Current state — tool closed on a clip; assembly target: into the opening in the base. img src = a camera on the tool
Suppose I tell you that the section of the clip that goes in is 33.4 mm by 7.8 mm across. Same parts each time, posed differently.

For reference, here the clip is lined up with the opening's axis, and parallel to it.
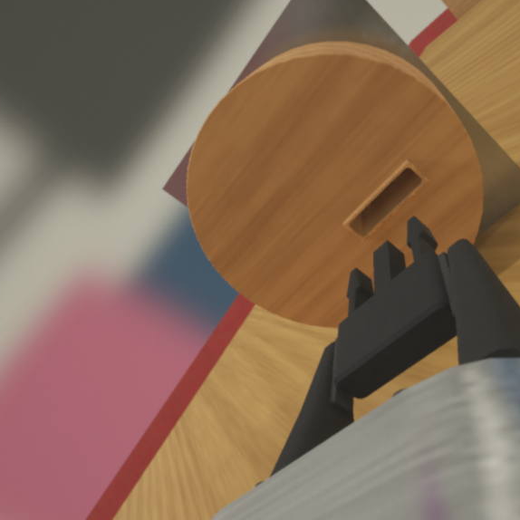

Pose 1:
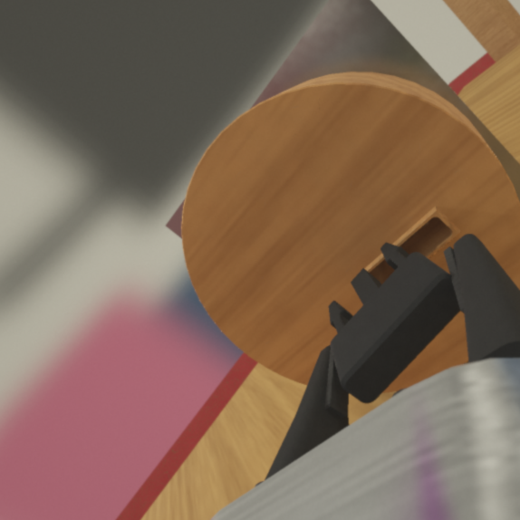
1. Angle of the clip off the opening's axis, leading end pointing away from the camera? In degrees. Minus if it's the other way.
14
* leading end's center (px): [364, 281]
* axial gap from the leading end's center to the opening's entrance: 5.6 mm

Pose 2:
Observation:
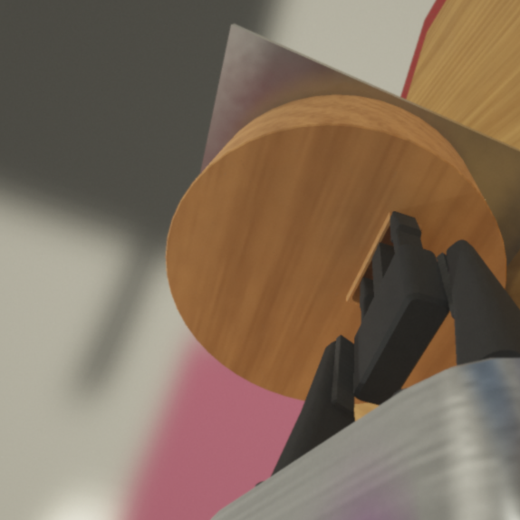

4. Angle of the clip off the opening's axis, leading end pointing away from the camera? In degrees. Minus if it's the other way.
0
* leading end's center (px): [386, 252]
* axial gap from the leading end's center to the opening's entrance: 1.4 mm

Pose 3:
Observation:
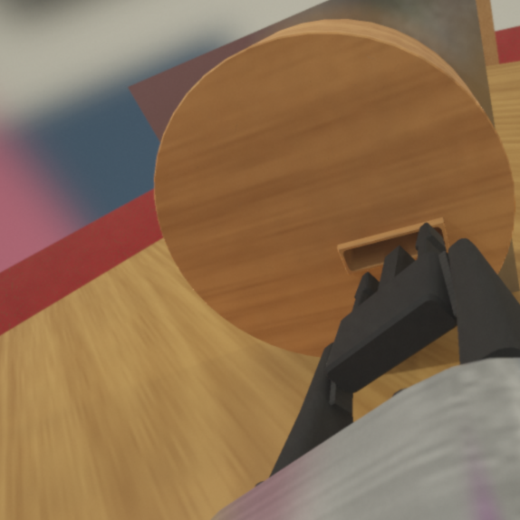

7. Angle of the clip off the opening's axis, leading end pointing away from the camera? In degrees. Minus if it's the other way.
6
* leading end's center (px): [400, 258]
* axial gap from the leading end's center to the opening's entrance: 5.8 mm

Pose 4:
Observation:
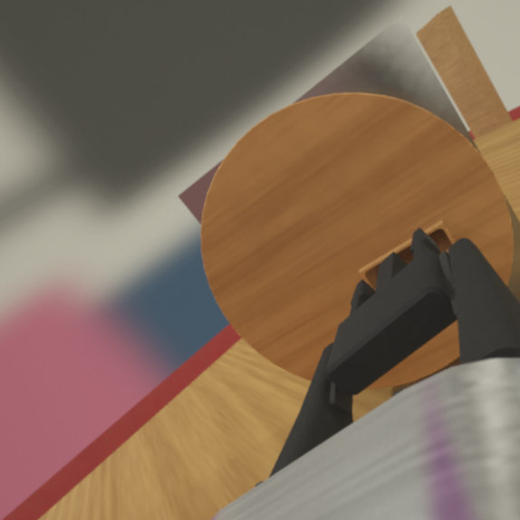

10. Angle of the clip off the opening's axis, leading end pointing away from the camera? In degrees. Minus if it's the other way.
-2
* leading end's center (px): [394, 264]
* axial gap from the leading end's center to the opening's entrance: 19.8 mm

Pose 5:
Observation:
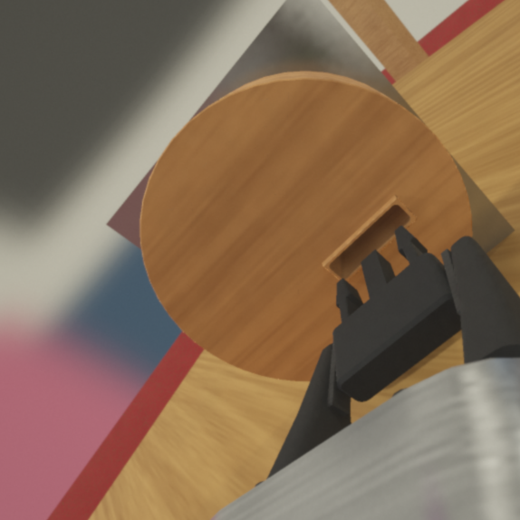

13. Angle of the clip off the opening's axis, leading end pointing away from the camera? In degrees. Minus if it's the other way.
0
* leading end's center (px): [375, 262]
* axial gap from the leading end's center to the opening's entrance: 15.8 mm

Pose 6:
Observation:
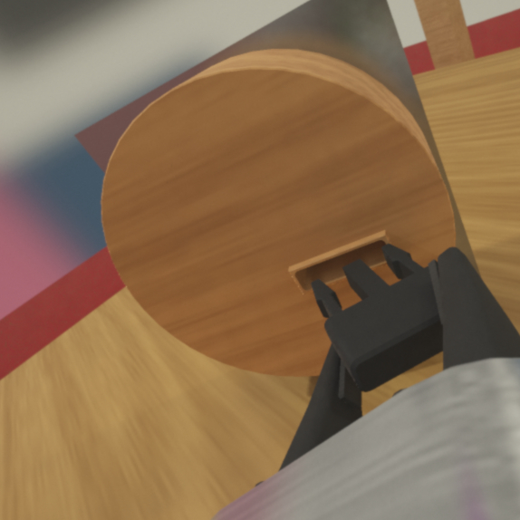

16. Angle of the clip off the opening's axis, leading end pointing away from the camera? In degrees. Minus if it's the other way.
13
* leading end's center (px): [354, 272]
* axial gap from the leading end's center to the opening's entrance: 6.4 mm
